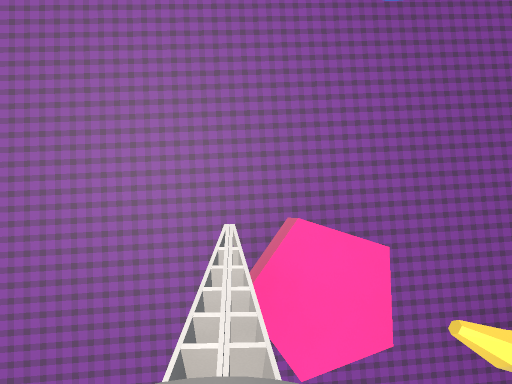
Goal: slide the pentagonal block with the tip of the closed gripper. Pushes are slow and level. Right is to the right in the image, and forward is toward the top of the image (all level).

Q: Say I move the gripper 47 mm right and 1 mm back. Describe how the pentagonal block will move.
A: It slides, and turns clockwise by about 25° (seen from above).
